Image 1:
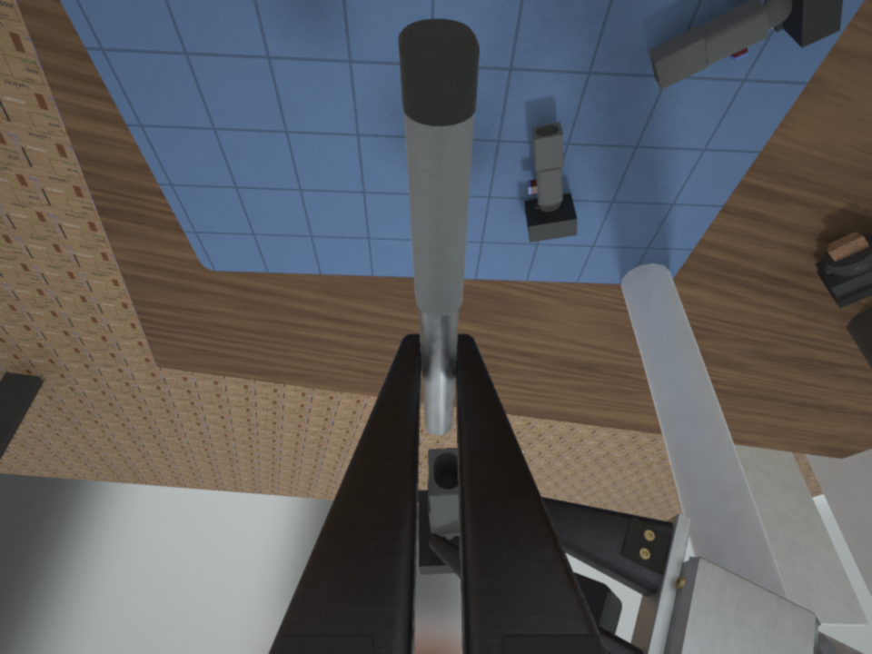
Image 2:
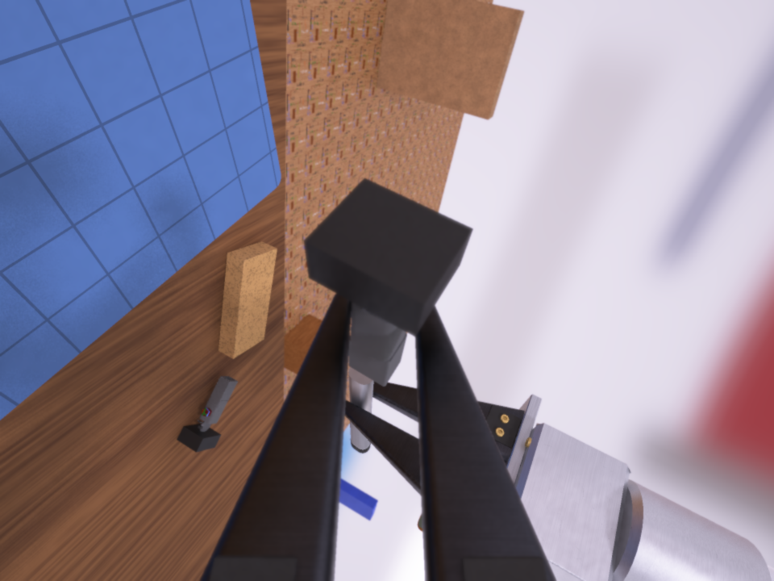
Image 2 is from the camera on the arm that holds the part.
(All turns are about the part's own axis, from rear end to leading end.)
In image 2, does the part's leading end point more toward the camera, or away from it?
away
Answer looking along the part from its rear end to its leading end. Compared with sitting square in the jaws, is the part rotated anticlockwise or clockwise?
clockwise
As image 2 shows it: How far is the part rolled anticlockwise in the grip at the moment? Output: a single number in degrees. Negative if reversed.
-30
